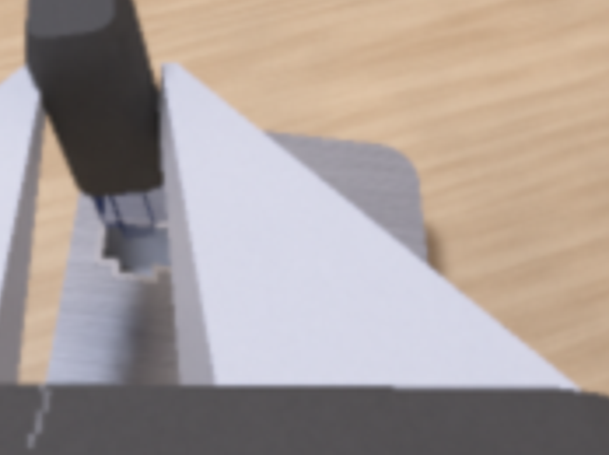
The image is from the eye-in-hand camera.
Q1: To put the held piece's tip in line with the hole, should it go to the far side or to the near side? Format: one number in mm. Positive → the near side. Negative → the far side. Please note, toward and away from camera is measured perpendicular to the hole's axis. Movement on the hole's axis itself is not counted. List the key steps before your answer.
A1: Lower end at x=140, y=207, hole at x=138, y=243
Gap along the axis ≈ 17.6 mm
Pushed straight in, it lands at x=136, y=261
Its miss has a component of 18.4 px to the near side
Scale that way ≈ 5.23 px/mm
Offset = 18.4 / 5.23 = 3.5 mm
Answer: -3.5

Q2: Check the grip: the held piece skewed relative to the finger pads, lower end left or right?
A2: right

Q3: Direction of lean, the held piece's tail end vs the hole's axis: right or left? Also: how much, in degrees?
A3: left, 12°

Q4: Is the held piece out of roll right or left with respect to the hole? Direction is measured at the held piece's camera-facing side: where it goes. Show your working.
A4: Across its lower end, its midline runs from x=104, y=211 to x=176, y=203
Matched to the hole, that would run from x=104, y=207 to x=176, y=207
So it's rolled about 7° right
Answer: right

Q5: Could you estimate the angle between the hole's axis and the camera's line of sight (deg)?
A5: 29°
